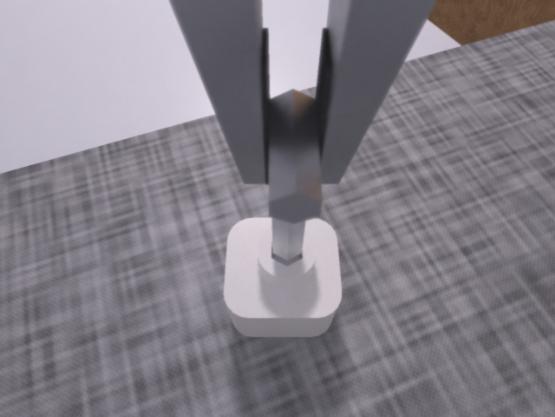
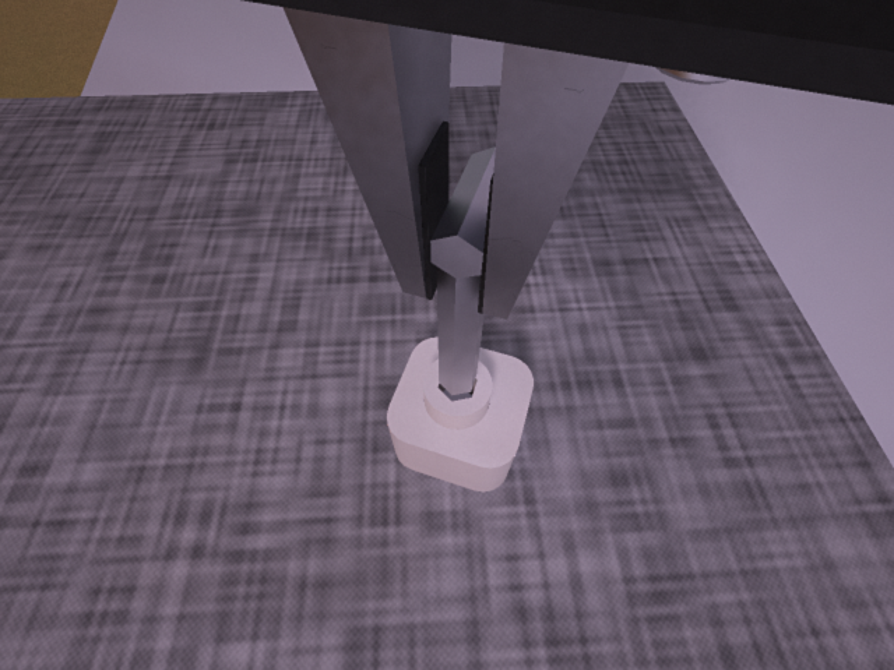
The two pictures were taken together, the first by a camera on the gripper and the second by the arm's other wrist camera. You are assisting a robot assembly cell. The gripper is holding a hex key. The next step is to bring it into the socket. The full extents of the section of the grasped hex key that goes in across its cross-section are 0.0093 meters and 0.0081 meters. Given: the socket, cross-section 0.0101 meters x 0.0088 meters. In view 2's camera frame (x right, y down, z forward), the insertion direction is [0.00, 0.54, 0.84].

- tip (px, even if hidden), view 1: [287, 246]
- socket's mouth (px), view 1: [286, 250]
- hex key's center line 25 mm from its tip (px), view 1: [289, 197]
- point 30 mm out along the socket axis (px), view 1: [289, 191]
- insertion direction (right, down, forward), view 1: [0.00, 0.52, 0.86]
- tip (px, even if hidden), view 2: [457, 379]
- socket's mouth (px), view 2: [457, 383]
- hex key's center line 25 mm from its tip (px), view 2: [460, 321]
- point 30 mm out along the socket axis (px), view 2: [461, 312]
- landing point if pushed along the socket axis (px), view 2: [457, 384]
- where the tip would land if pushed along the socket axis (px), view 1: [286, 249]
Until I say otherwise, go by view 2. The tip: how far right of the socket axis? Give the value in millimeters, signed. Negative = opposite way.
0.0
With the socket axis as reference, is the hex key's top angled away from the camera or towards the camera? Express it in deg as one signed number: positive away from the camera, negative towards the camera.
0
